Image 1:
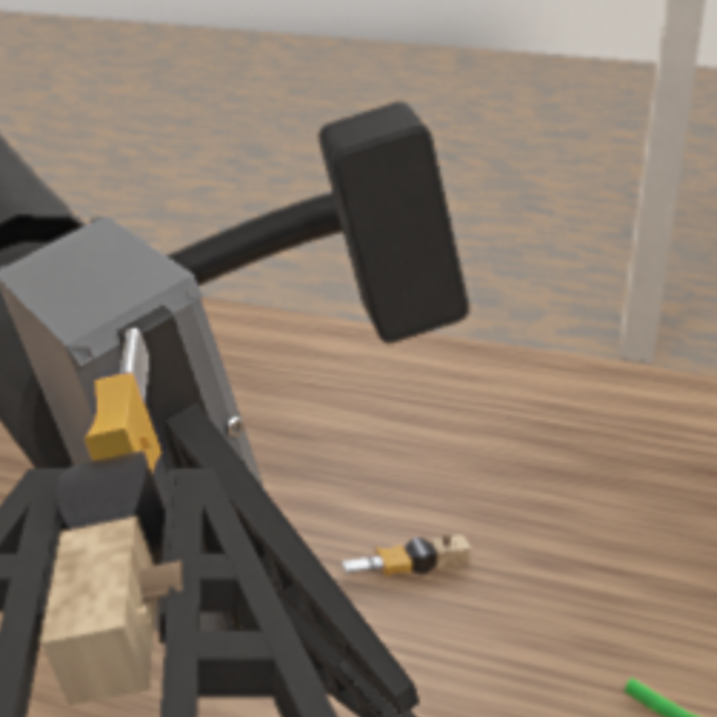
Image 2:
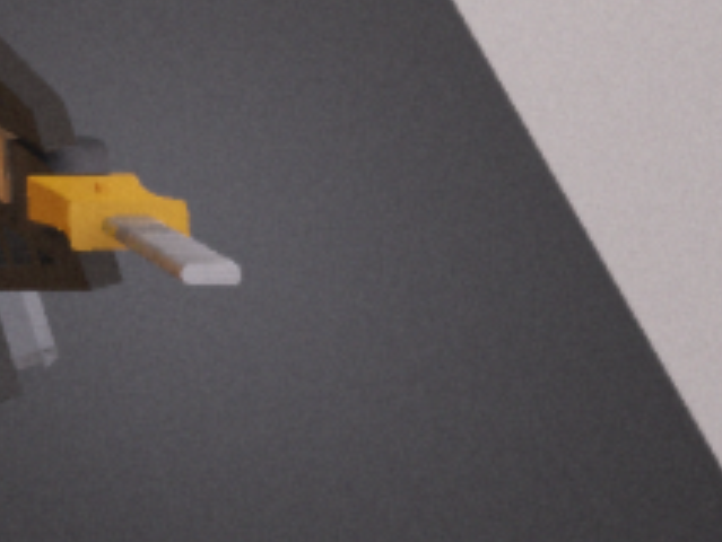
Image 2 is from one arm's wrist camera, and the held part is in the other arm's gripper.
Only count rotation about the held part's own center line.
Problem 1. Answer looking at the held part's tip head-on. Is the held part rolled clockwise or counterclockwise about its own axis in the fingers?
Clockwise
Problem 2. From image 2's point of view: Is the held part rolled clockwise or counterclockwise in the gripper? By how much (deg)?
Clockwise, 15°
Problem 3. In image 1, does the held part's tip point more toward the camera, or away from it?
Away
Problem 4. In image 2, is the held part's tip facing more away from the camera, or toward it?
Toward
